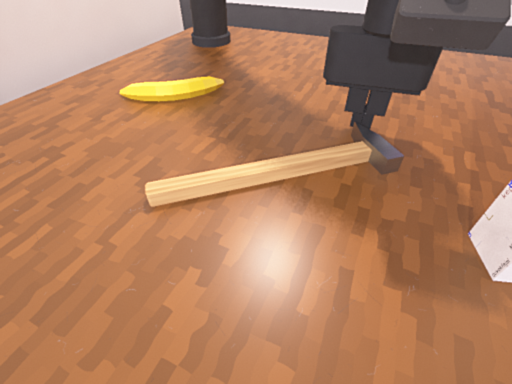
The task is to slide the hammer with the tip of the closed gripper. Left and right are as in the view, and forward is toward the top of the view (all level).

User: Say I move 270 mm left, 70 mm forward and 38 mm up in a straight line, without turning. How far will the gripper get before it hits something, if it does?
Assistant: All the way
